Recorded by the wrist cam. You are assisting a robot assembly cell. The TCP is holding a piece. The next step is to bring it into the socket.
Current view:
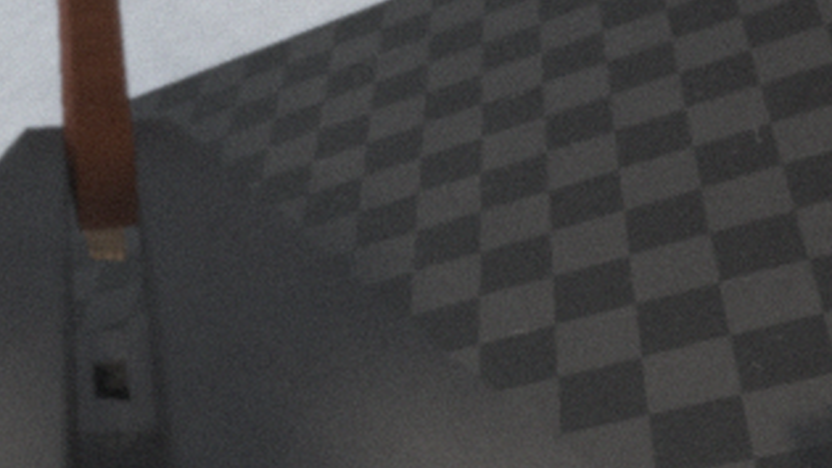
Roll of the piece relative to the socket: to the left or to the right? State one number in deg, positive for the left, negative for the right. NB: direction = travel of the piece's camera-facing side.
-6
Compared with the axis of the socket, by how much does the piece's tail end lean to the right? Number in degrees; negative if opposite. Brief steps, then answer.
Tip at [104, 244]
20 mm back along its center line: [91, 54]
If it were straight, that would be at [91, 58]
The difference has a component of 0.1 px to the right
At about 10.75 px/mm, that's 0.1 / 10.75 = 0.0 mm
Its tail end leans asin(0.0 / 20) = 0° that way
=> 0
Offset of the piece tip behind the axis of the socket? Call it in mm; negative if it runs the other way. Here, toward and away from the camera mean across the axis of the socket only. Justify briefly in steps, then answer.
Tip at [104, 244], socket at [111, 378]
Gap along the axis ≈ 17.8 mm
Pushed straight in, it lands at [114, 392]
Its miss has a component of 14.0 px toward the viewer
Scale that way ≈ 5.61 px/mm
Offset = 14.0 / 5.61 = 2.5 mm
=> -2.5
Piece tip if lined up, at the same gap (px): [101, 232]
